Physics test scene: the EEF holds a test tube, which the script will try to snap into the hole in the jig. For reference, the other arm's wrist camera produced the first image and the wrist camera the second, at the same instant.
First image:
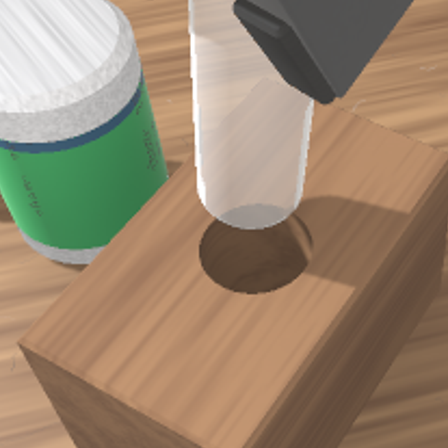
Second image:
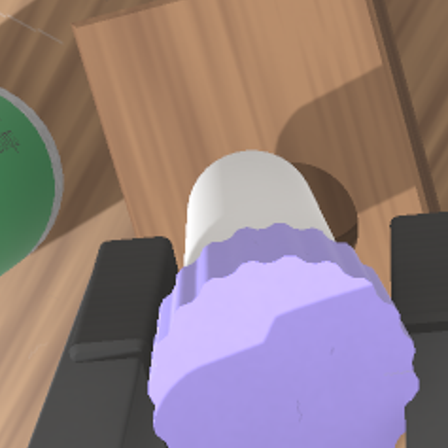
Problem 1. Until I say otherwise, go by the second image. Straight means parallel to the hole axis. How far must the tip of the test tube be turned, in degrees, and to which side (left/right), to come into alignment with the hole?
10 degrees, right

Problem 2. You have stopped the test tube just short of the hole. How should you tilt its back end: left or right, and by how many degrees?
Left, 10°

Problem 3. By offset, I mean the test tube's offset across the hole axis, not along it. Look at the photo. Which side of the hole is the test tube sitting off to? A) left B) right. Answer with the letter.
A

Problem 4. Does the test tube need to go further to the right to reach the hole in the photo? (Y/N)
Y

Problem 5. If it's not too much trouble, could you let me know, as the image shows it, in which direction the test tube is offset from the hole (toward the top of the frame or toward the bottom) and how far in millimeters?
Toward the top of the frame, 3.6 mm

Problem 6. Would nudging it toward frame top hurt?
Yes
